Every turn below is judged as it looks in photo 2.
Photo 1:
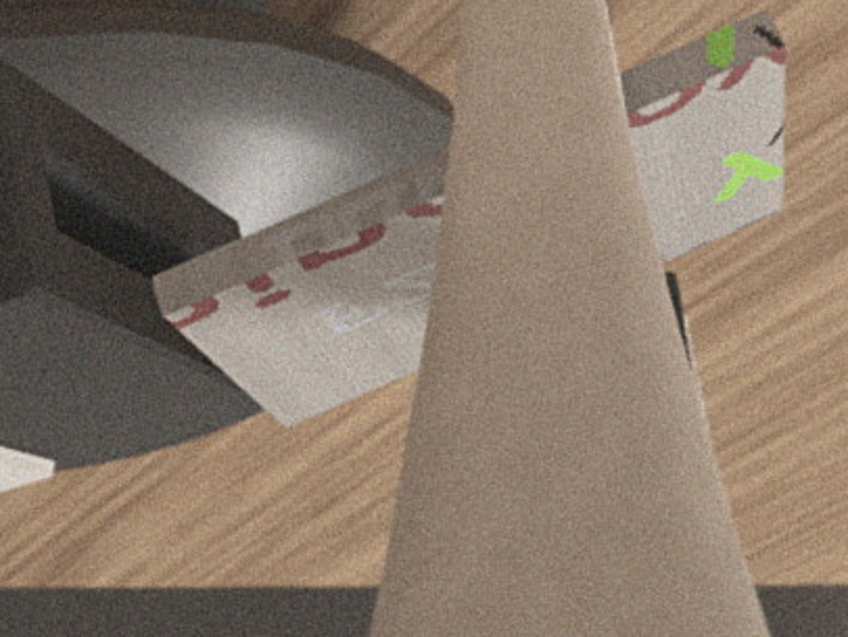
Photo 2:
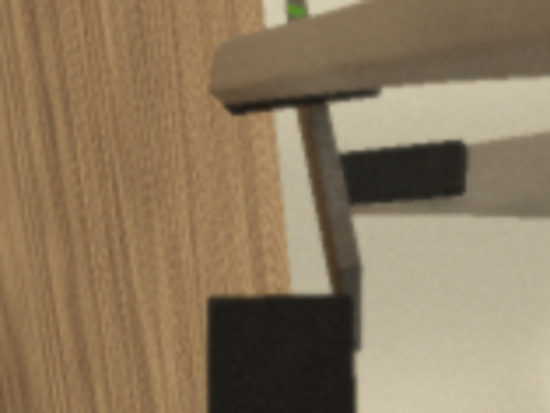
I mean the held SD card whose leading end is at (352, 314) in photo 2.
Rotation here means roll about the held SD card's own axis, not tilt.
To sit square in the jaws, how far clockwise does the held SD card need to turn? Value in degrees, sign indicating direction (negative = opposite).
-23

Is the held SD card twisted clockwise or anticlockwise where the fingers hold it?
clockwise
